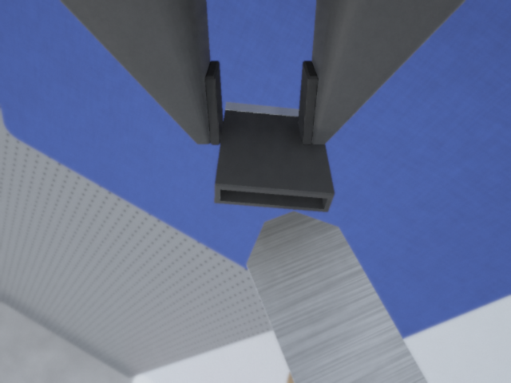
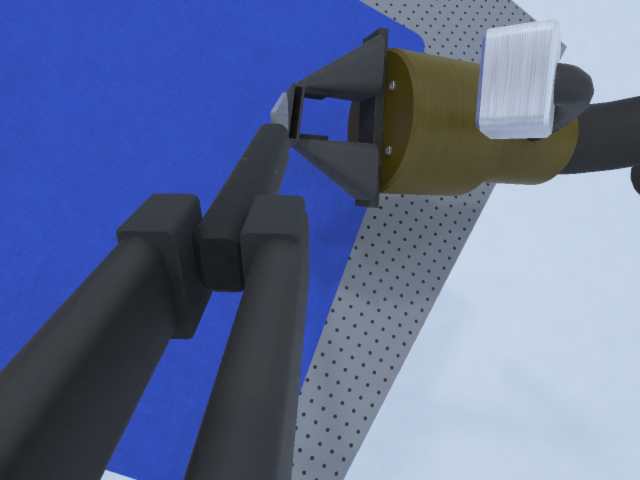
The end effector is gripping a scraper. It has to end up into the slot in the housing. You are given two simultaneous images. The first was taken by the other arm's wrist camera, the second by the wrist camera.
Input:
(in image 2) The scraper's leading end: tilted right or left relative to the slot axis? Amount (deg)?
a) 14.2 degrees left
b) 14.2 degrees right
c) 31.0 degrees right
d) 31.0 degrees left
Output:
b
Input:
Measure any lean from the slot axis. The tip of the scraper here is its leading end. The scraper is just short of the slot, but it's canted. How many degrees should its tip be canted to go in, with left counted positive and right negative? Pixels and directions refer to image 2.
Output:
+14.2°
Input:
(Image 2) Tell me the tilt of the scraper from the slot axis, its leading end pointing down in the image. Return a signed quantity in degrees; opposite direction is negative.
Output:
-22.4
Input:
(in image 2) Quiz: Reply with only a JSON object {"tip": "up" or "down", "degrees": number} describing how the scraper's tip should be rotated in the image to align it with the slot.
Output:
{"tip": "down", "degrees": 22.4}
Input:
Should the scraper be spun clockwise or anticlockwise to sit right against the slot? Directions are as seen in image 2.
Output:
clockwise
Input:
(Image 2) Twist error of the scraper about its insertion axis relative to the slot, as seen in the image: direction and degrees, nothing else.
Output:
counterclockwise 10.0°
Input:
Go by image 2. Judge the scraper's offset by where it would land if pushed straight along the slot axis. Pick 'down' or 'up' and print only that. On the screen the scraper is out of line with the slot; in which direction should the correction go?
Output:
up
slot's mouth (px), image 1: (273, 199)
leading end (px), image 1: (279, 217)
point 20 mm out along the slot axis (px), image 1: (275, 274)
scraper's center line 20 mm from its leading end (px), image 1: (317, 295)
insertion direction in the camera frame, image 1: [0.01, -0.71, 0.70]
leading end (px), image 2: (287, 114)
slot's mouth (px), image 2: (295, 112)
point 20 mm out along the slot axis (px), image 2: (303, 104)
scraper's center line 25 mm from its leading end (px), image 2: (281, 127)
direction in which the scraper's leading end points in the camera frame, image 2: [0.03, -0.49, 0.87]
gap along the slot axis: 2 mm
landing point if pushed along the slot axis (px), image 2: (286, 115)
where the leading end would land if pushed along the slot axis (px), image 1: (278, 212)
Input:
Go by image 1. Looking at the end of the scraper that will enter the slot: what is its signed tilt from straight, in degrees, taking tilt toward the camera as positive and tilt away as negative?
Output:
15.9°
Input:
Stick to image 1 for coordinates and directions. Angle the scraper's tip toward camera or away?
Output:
away
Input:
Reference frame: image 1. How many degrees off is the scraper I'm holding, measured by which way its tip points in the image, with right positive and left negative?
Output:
-22.0°
